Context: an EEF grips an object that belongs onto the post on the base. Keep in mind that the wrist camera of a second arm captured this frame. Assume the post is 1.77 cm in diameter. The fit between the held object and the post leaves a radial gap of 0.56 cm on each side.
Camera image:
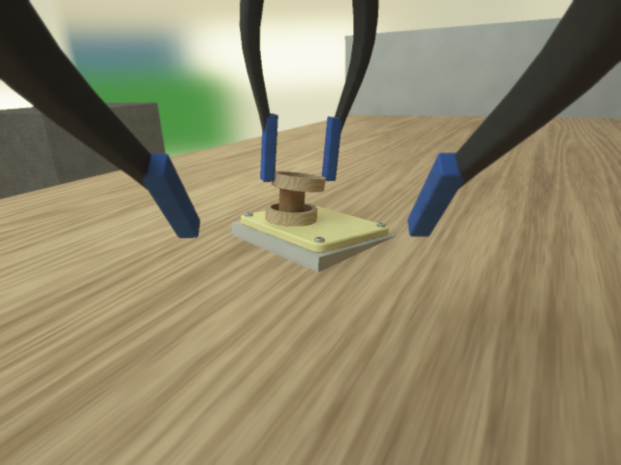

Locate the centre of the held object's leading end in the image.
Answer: (297, 187)
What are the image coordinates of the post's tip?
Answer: (292, 189)
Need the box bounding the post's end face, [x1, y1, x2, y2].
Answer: [279, 186, 305, 191]
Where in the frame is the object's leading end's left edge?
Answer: (271, 184)
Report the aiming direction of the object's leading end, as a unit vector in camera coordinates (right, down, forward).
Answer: [-0.12, 0.97, 0.23]
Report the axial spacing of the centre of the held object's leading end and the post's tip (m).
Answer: 0.002 m
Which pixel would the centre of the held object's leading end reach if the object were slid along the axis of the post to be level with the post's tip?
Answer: (297, 190)
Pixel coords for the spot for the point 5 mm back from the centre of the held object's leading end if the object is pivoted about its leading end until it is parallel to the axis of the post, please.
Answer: (298, 180)
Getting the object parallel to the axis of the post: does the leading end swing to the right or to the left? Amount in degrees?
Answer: right, 4°
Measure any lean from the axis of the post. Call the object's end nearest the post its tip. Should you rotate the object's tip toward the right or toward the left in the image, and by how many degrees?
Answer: Toward the right, 4°
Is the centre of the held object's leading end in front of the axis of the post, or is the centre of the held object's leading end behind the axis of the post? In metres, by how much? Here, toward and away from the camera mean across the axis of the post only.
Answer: Hard to tell from this view: probably between 0.008 m in front and 0.008 m behind. A closer look or another angle would help.
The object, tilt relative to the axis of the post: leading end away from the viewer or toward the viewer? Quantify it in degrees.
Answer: toward, 3°
